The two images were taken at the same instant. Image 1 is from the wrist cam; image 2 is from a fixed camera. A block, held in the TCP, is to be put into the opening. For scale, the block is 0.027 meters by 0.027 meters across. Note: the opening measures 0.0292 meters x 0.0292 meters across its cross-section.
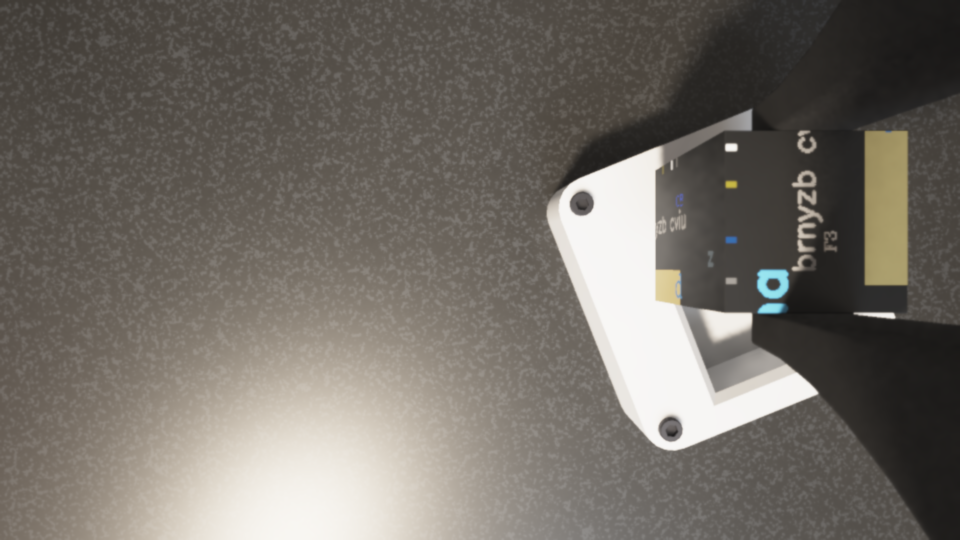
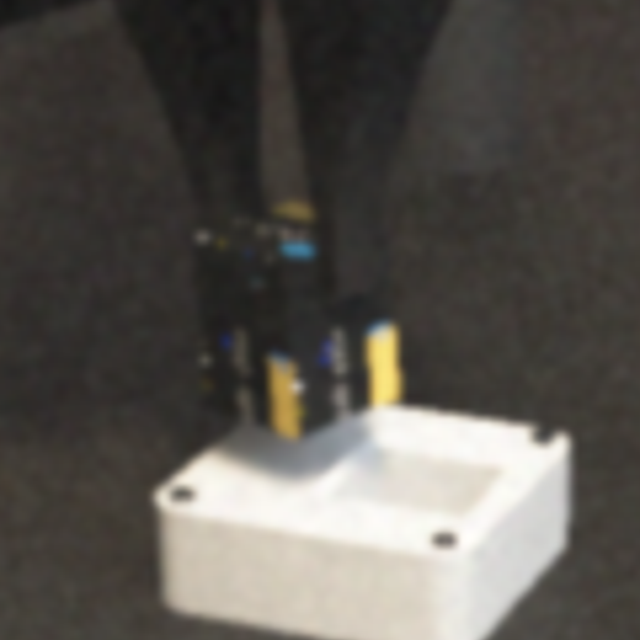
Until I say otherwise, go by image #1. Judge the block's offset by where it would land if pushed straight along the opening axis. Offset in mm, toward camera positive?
17 mm

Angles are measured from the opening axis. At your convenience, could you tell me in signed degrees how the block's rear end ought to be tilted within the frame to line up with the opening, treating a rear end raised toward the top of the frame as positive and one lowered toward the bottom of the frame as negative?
-3°

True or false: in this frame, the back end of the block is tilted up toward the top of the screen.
True

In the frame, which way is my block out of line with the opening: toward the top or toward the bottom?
top

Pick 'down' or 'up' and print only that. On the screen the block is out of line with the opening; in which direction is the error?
up

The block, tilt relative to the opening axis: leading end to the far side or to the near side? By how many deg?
Far side, 1°

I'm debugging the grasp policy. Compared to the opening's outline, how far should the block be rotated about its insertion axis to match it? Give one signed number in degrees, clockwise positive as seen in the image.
-22°
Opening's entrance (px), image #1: [754, 314]
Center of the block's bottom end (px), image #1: [720, 235]
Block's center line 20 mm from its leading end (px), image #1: [765, 229]
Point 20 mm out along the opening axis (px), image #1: [801, 326]
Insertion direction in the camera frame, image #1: [-0.02, -0.05, 1.00]
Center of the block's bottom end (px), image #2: [302, 404]
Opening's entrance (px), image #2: [417, 474]
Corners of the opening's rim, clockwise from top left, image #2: [321, 490], [379, 437], [511, 458], [457, 513]
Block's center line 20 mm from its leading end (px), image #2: [294, 309]
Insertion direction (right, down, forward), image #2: [0.03, 0.91, 0.42]
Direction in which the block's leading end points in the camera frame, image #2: [0.08, 0.91, 0.40]
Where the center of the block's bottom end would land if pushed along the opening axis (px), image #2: [303, 470]
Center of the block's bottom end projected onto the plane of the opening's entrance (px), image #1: [694, 236]

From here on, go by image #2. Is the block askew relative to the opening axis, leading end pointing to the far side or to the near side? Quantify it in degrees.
Near side, 1°
